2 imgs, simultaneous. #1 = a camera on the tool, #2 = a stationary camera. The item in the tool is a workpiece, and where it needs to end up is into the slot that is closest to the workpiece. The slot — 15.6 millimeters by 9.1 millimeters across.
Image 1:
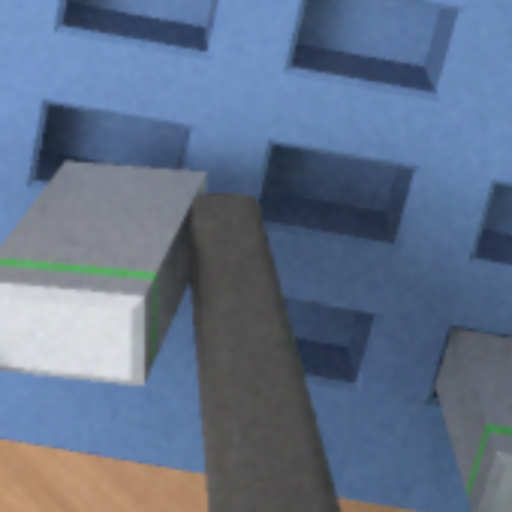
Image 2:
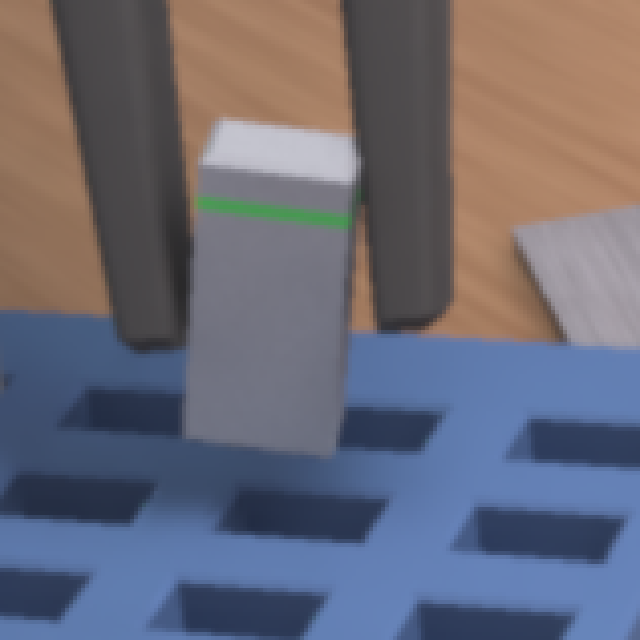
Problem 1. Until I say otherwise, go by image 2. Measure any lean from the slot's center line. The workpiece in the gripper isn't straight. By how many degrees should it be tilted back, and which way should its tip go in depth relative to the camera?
6°, tip toward the camera

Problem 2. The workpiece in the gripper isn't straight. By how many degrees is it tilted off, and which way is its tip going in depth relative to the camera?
6°, tip away from the camera

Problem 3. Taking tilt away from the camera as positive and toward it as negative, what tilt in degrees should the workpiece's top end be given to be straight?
+6°

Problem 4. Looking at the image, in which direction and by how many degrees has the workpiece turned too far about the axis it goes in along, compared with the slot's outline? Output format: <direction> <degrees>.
counterclockwise 10

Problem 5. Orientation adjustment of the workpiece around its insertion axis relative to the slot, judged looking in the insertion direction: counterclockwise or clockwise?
clockwise

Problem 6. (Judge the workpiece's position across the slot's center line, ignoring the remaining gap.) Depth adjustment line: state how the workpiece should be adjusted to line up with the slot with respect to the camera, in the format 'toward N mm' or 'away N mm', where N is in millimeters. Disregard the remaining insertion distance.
toward 2.0 mm

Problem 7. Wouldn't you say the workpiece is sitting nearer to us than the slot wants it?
No

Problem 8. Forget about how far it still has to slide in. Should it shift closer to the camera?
Yes

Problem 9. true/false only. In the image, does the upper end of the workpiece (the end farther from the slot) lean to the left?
false

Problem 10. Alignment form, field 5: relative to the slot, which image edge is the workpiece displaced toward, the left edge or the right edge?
Left edge

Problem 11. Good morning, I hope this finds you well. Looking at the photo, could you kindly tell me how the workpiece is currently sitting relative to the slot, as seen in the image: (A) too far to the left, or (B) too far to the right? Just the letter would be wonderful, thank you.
A

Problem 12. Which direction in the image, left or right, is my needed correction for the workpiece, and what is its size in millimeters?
Right, 2.5 mm
